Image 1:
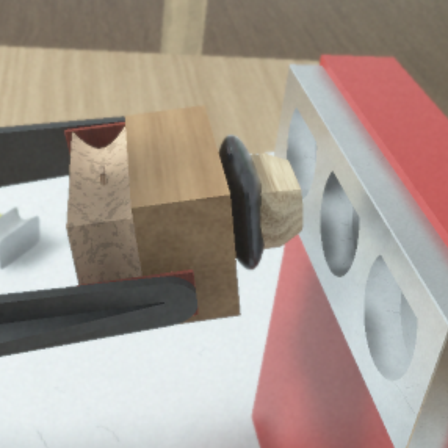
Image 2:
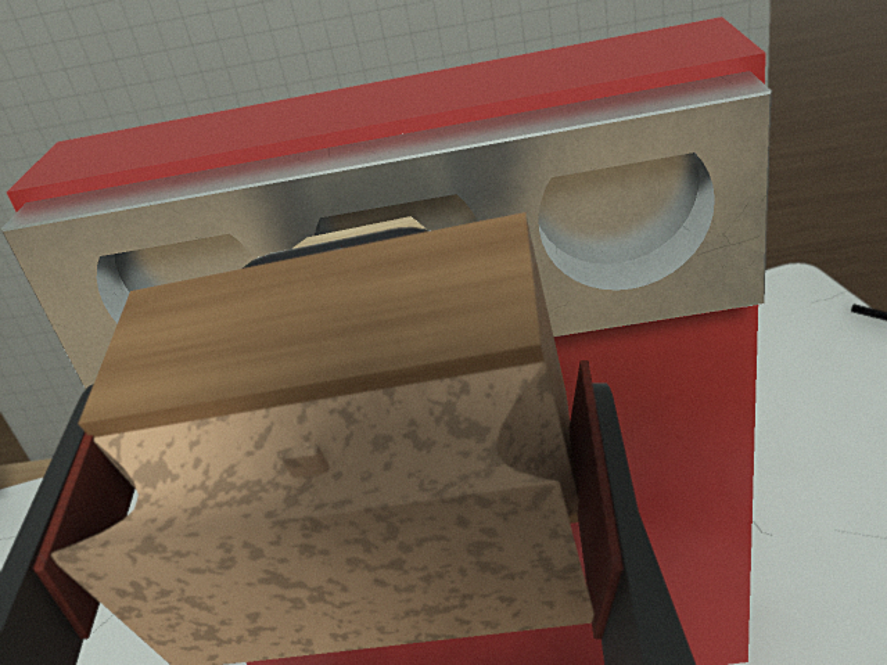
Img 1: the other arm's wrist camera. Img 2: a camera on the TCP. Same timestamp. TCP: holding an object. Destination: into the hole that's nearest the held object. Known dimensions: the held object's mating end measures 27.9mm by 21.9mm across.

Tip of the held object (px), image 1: (295, 193)
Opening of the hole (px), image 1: (338, 221)
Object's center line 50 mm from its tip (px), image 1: (114, 218)
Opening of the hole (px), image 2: (399, 253)
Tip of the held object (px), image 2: (369, 255)
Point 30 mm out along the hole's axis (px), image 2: (393, 346)
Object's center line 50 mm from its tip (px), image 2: (344, 518)
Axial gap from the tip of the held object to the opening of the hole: 1.31 cm
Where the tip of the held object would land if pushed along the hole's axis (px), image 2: (374, 220)
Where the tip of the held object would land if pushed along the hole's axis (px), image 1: (340, 194)

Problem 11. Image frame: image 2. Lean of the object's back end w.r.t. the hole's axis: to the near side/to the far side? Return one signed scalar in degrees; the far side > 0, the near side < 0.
+11

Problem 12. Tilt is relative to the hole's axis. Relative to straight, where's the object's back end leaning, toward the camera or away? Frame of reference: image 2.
It's leaning away from the camera.

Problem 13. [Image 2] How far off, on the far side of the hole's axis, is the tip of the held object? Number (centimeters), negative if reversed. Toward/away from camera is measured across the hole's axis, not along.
-0.61

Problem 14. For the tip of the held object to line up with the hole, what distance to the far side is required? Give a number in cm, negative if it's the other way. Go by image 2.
+0.61

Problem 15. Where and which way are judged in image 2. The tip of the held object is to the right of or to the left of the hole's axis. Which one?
Left

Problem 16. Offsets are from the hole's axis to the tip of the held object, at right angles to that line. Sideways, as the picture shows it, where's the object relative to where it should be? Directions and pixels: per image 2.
Too far left

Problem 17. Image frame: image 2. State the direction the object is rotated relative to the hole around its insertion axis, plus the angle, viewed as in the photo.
counterclockwise, 4°
